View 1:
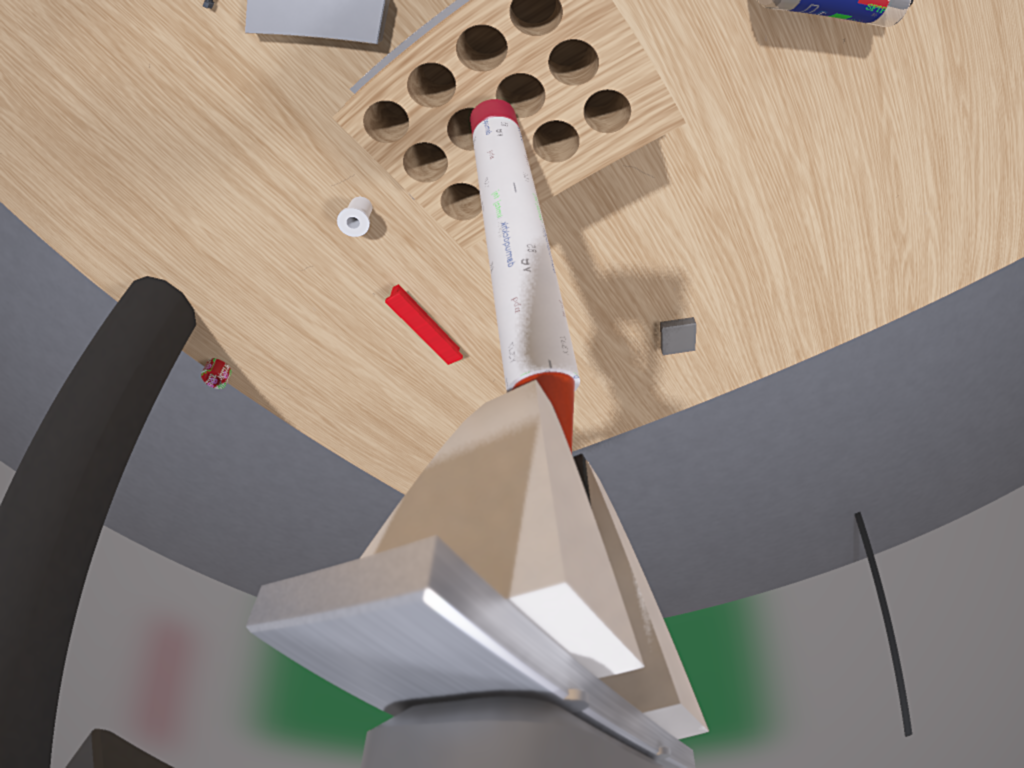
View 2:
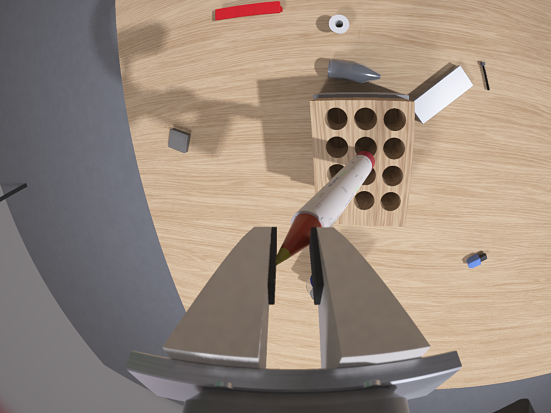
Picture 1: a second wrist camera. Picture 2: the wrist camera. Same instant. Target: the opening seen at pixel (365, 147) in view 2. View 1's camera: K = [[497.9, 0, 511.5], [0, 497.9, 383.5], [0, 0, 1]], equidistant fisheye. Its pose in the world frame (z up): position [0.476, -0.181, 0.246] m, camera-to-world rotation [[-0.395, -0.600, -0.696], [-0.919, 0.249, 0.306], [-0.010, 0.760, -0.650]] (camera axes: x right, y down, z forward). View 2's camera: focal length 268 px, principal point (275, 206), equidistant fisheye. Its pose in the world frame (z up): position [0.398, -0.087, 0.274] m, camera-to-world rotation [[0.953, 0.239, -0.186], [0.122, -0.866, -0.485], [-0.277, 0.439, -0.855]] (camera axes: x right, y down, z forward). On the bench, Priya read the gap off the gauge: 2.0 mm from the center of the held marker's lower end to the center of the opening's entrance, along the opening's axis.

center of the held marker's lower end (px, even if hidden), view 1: (492, 116)
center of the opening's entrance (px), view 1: (470, 129)
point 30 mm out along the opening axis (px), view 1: (463, 158)
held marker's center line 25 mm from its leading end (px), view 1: (499, 152)
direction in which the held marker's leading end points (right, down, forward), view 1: [-0.12, -0.87, 0.47]
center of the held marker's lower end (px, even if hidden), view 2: (365, 160)
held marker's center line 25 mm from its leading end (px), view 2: (358, 169)
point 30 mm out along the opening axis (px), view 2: (367, 157)
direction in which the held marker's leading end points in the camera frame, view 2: [0.51, -0.40, 0.76]
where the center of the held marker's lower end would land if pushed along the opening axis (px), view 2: (365, 160)
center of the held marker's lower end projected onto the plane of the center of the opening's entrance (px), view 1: (493, 115)
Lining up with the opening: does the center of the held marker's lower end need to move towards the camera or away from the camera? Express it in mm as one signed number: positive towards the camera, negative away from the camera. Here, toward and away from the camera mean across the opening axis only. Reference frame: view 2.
10.6
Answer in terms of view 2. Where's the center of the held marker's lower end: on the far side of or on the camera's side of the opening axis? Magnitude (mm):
10.6 mm to the far side
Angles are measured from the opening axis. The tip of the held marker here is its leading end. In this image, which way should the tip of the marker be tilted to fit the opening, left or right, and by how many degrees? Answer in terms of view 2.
Left, 14 degrees
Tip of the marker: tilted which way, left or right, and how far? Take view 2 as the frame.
14° to the right
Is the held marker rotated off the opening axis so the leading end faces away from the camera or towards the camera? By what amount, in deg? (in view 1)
10 degrees towards
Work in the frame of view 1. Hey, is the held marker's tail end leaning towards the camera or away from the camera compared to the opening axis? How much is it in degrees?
10 degrees away
